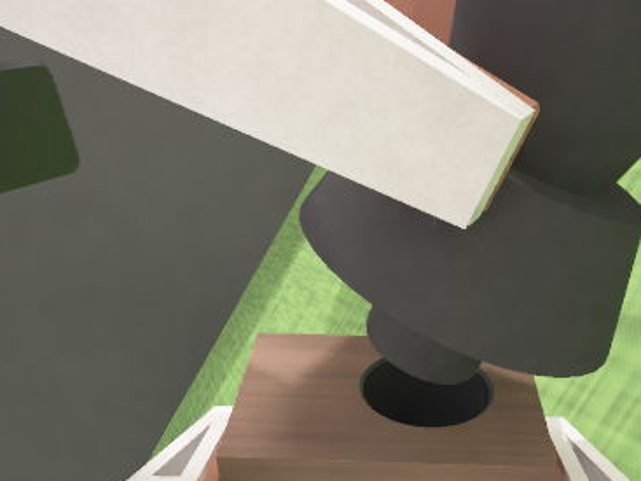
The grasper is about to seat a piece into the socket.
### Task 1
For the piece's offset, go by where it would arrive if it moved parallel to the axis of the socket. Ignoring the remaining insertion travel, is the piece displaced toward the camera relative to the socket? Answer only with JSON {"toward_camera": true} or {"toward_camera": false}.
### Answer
{"toward_camera": true}
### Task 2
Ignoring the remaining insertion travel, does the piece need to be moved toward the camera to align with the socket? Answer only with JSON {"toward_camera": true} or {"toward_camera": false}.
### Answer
{"toward_camera": false}
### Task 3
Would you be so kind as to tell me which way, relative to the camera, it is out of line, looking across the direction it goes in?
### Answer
Toward the camera
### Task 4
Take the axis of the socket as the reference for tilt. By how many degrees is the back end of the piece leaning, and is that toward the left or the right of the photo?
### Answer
21°, toward the right.
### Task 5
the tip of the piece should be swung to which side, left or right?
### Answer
right
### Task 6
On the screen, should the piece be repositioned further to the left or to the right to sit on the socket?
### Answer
It should be repositioned further to the right.
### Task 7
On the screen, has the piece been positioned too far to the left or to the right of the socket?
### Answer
It has been positioned too far to the left.
